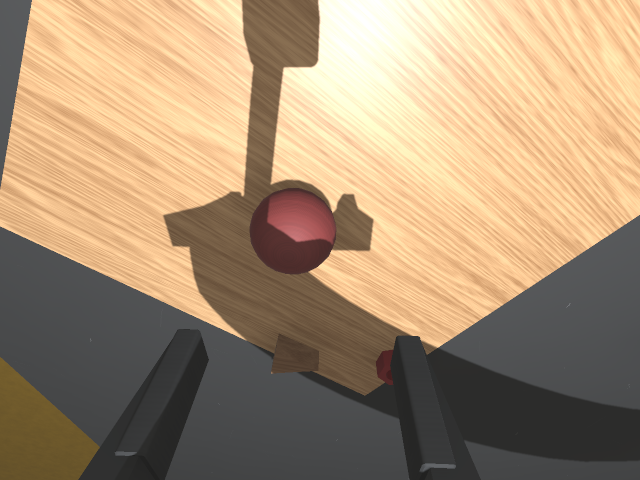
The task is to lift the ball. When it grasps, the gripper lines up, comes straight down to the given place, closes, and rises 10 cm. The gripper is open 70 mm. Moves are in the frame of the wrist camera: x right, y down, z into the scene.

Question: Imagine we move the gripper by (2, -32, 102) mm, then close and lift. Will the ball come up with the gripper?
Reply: No.

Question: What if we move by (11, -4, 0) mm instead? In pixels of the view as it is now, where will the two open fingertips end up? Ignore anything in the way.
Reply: (234, 333) and (422, 339)

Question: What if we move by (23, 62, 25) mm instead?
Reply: (275, 464) and (431, 470)

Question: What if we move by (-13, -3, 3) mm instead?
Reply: (173, 334) and (356, 340)

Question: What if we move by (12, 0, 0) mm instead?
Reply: (236, 345) and (424, 351)

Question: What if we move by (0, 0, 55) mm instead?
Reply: (241, 312) and (369, 315)

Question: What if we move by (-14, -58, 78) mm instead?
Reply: (227, 210) and (340, 212)

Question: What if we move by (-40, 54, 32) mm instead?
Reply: (145, 436) and (291, 441)

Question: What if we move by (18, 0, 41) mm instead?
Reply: (269, 318) and (410, 322)
